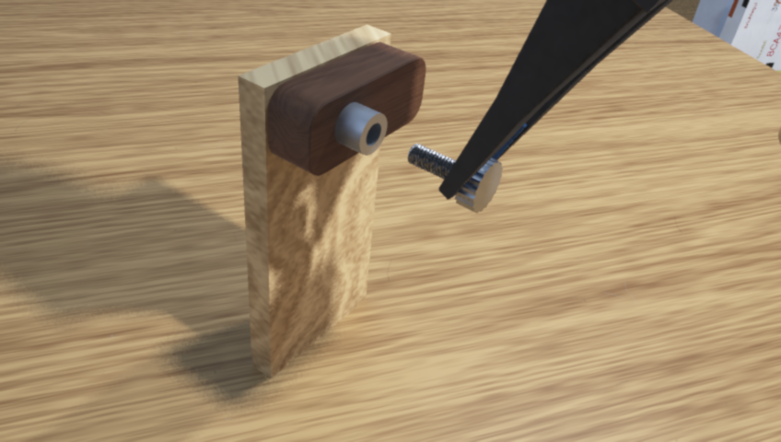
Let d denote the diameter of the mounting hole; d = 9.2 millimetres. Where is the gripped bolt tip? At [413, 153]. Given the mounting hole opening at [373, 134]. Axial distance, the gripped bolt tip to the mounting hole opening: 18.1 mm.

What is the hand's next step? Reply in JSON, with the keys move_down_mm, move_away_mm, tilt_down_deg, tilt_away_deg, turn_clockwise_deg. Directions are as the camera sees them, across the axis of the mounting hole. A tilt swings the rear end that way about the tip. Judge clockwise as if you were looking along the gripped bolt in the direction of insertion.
{"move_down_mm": -0.1, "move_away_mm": 0.1, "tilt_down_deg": 0, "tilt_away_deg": 0, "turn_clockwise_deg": 0}
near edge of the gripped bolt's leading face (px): [409, 151]
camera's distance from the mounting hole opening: 25.1 cm
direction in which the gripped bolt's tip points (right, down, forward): [-0.80, -0.42, 0.43]
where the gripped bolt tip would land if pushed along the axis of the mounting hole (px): [373, 134]
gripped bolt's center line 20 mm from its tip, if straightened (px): [460, 174]
